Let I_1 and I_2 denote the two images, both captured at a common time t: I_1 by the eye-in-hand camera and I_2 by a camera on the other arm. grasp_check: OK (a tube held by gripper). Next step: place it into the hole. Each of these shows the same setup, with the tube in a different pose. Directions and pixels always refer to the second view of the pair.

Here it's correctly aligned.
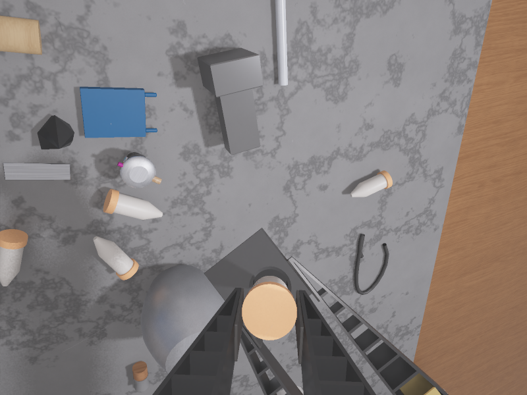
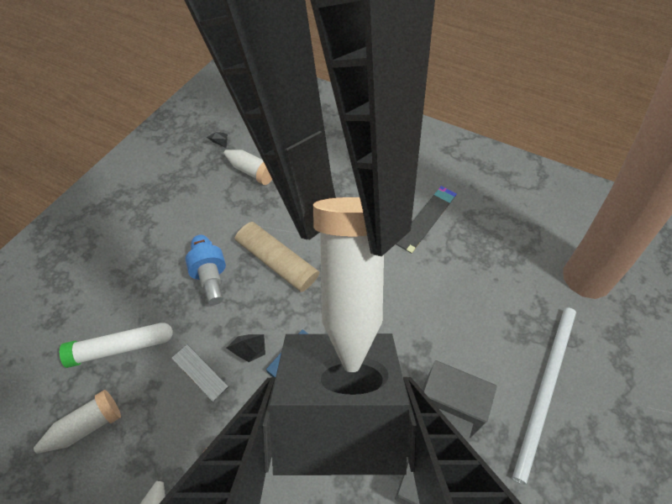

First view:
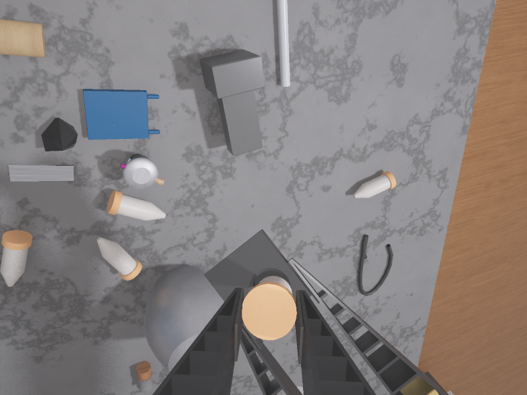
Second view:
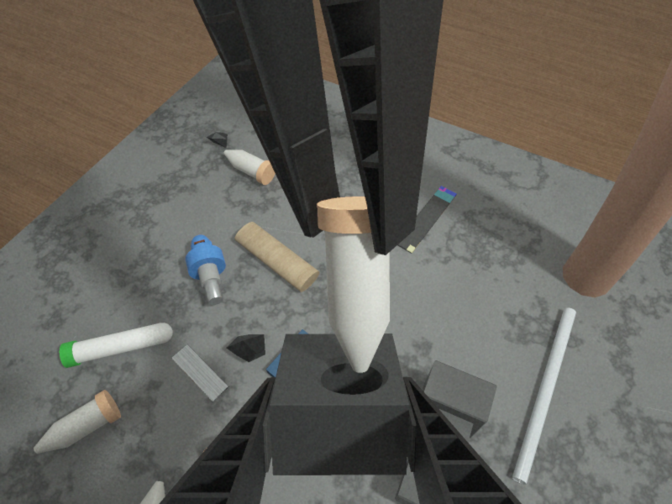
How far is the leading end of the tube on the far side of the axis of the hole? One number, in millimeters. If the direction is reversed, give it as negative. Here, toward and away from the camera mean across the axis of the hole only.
-1.2
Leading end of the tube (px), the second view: [360, 368]
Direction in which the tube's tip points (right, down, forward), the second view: [0.04, 0.96, 0.26]
